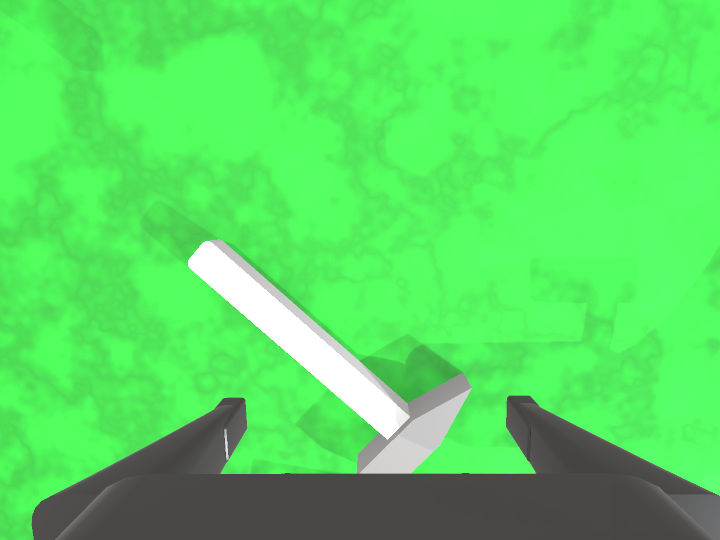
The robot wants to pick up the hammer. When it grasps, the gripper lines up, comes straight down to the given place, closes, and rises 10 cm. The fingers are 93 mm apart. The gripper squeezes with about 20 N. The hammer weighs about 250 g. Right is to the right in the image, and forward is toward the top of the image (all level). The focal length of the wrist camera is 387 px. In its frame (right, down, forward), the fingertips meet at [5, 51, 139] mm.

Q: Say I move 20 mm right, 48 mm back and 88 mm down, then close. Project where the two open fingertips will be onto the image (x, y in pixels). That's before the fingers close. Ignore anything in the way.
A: [328, 415] and [484, 414]

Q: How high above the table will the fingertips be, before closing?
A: 3 mm

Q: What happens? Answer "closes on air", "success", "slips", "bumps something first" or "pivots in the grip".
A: success

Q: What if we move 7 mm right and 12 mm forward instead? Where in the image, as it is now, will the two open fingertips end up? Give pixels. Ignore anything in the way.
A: [265, 381] and [528, 379]

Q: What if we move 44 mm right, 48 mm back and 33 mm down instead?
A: [369, 477] and [574, 477]

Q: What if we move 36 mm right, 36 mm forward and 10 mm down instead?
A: [346, 310] and [600, 306]

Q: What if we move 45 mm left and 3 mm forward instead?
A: [124, 404] and [379, 402]

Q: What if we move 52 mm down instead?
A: [280, 360] and [469, 358]

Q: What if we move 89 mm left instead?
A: [8, 410] and [258, 408]

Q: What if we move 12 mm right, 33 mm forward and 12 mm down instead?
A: [283, 318] and [531, 314]
